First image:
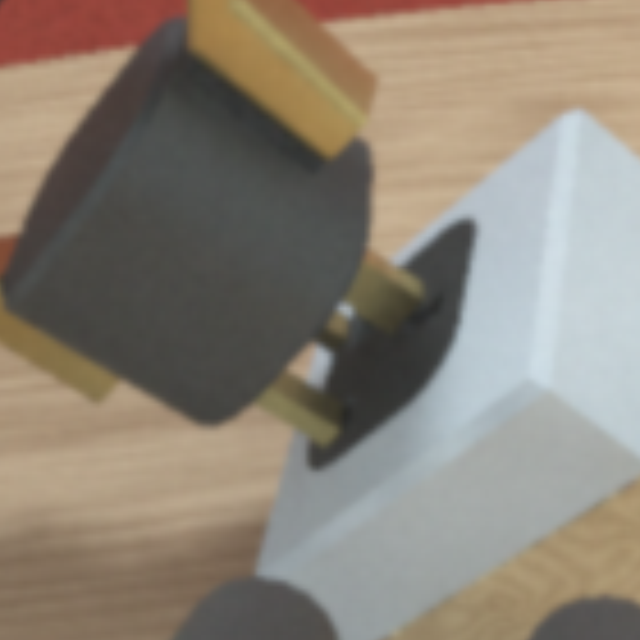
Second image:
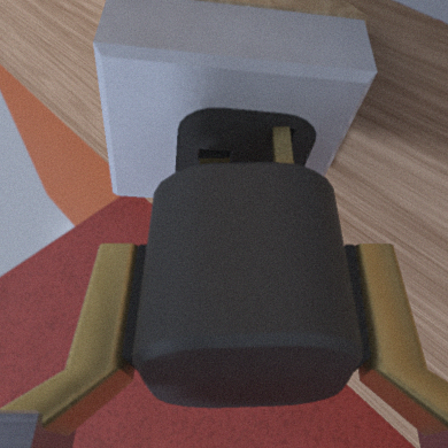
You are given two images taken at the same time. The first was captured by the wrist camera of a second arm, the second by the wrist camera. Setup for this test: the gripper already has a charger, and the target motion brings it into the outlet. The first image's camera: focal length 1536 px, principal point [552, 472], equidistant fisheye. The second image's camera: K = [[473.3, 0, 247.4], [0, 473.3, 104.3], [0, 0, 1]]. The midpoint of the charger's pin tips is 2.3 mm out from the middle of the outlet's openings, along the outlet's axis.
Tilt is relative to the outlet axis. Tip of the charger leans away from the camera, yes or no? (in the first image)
Yes

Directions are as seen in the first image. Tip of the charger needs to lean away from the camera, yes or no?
No

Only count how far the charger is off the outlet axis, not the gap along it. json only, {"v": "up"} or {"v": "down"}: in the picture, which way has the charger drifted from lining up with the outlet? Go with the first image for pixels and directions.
{"v": "down"}

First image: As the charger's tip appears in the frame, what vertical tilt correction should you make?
Tip tilted down

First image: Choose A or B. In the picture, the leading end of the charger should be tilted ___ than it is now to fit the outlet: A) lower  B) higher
A

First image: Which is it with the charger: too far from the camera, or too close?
Too close to the camera, 1.7 mm.

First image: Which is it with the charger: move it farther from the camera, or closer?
Move it farther from the camera, 1.7 mm.

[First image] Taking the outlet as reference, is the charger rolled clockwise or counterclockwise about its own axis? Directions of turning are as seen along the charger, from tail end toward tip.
counterclockwise

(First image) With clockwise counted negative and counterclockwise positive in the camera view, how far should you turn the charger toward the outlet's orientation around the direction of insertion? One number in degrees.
-8.4°
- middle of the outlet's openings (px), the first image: [390, 340]
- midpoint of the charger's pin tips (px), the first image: [377, 341]
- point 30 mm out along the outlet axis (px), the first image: [234, 228]
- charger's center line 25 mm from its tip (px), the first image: [242, 254]
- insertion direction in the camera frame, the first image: [0.72, 0.52, 0.47]
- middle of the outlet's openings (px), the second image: [242, 158]
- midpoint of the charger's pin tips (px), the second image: [243, 160]
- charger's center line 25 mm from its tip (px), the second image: [245, 247]
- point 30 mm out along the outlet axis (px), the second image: [241, 264]
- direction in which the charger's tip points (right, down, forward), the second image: [-0.03, -0.72, 0.69]
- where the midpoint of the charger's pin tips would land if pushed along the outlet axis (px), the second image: [243, 153]
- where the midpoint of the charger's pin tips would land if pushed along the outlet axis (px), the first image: [388, 349]

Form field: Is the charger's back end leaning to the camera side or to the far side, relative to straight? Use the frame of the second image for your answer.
The back end leans 3.1° to the camera side.

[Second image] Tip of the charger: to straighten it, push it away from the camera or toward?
Toward

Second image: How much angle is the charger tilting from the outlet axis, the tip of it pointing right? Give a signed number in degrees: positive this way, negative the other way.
-1.3
